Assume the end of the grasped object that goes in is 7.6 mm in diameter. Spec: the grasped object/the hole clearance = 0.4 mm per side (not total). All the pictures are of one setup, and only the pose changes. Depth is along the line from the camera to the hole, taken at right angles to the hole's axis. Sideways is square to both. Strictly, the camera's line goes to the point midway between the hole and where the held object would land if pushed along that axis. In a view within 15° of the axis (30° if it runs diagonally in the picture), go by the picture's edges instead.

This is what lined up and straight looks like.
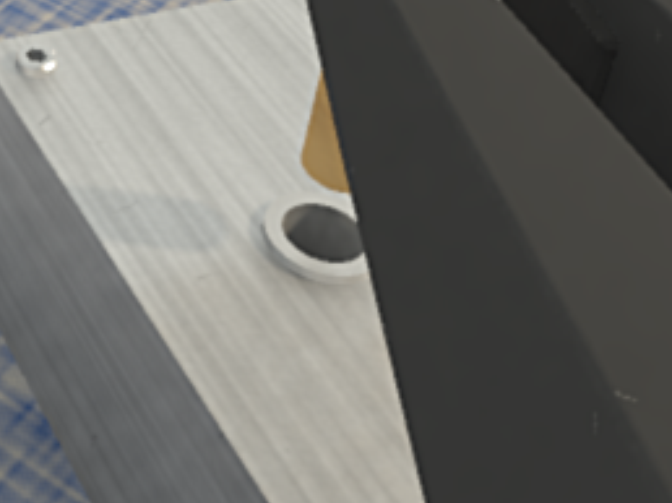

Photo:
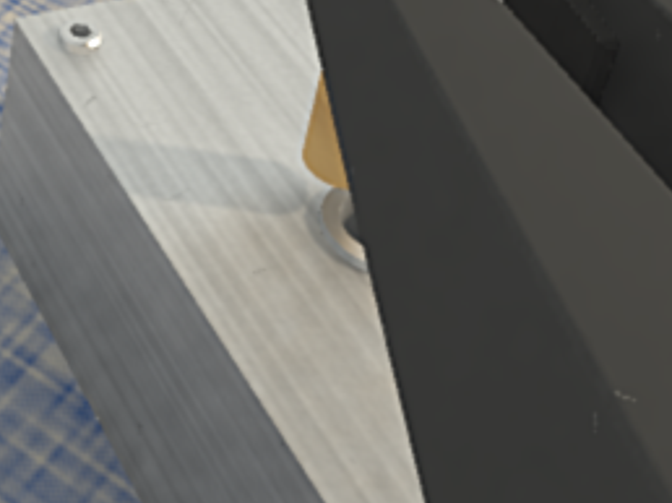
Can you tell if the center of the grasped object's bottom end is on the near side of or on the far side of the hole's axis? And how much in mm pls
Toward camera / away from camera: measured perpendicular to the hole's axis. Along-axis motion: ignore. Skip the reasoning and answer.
Far side, 3 mm
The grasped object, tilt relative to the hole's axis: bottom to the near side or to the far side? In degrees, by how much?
Near side, 1.4°

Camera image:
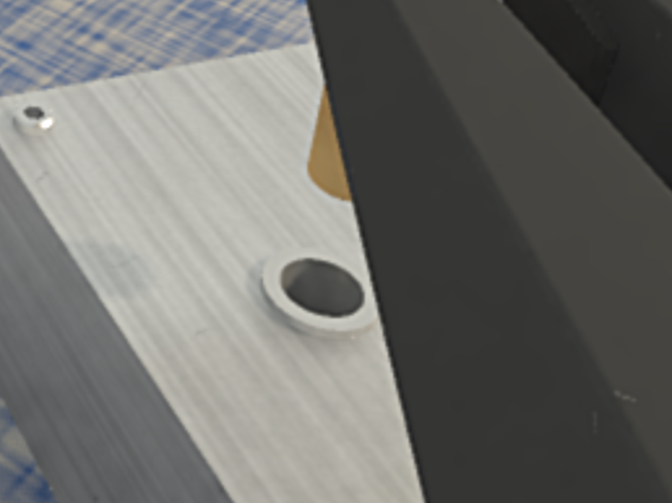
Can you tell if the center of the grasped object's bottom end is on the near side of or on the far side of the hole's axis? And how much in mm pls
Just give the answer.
0 mm
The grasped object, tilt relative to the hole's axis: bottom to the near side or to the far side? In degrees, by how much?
Near side, 0.1°

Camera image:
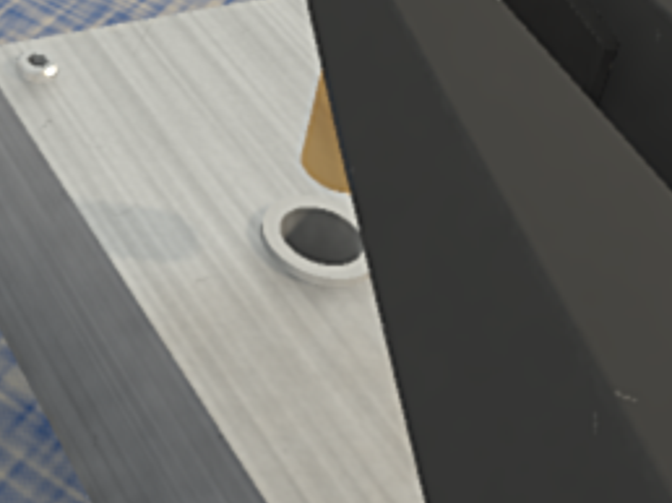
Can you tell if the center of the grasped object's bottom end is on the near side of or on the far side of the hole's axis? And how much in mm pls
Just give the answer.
Near side, 2 mm
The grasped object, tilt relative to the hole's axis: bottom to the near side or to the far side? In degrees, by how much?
0.0°

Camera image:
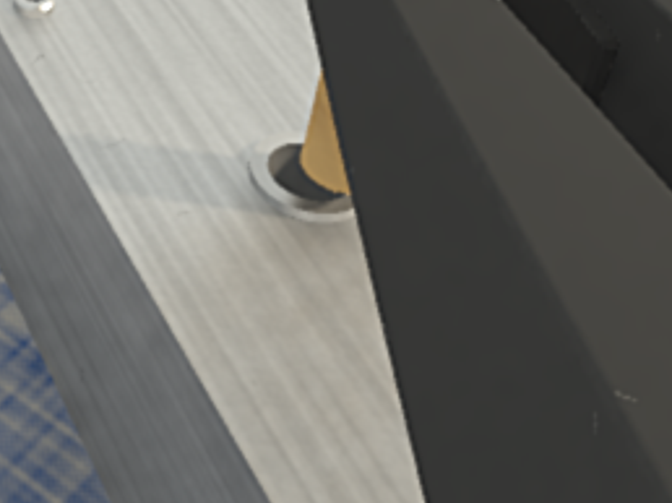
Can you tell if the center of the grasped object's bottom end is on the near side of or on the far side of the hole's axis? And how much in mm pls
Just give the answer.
Near side, 1 mm
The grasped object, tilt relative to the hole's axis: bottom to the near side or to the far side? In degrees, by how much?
Near side, 1.9°

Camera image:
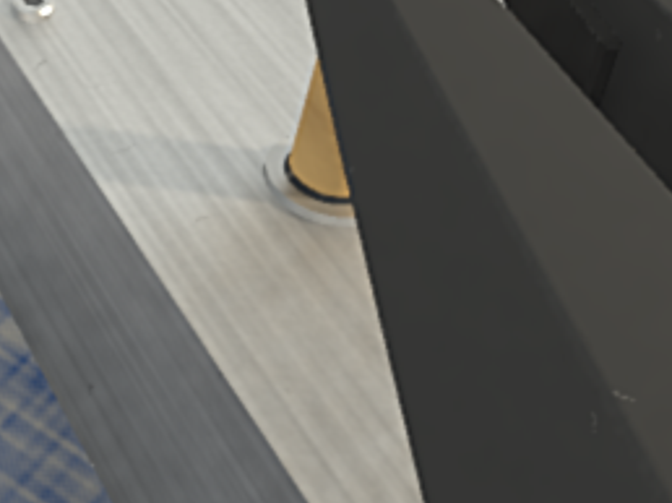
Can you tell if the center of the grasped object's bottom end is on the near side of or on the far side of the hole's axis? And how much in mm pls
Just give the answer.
0 mm
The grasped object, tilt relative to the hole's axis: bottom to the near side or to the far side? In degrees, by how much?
Near side, 2.1°

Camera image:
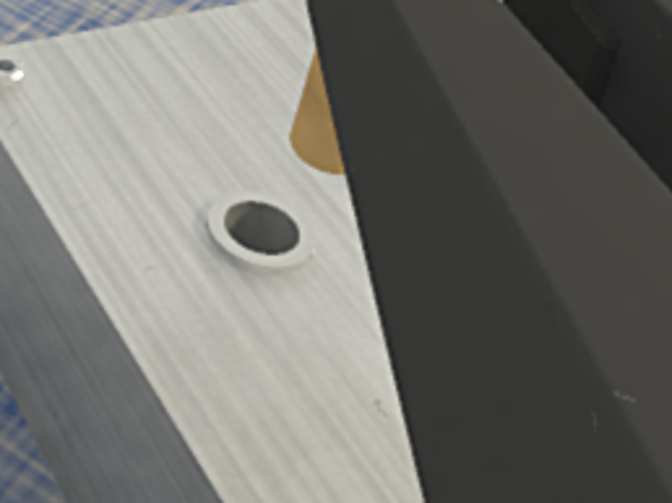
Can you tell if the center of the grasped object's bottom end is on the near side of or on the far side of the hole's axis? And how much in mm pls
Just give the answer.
Near side, 8 mm
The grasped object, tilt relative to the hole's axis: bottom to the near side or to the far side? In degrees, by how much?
Far side, 5.5°

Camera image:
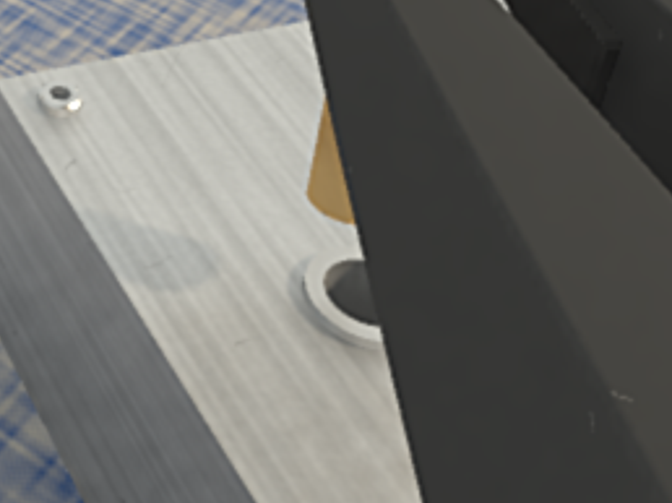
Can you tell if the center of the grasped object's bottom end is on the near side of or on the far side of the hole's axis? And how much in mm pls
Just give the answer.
0 mm
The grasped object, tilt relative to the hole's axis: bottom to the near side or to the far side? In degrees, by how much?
Near side, 15.1°
